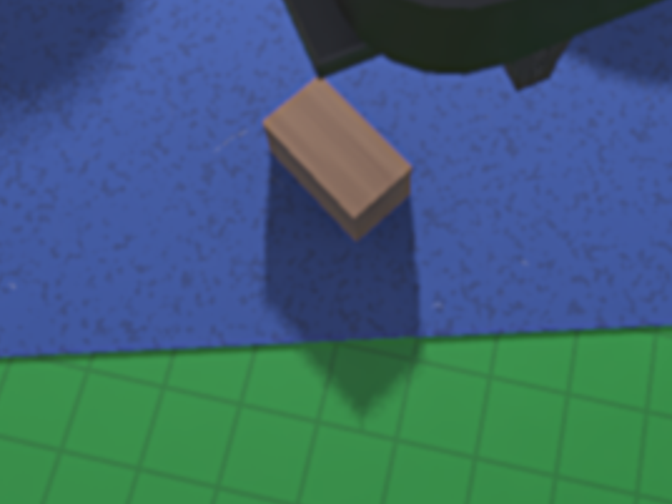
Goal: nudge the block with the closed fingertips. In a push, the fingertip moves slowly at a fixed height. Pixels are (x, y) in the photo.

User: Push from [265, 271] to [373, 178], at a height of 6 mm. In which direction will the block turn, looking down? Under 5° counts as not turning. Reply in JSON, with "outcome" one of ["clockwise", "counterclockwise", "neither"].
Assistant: {"outcome": "counterclockwise"}
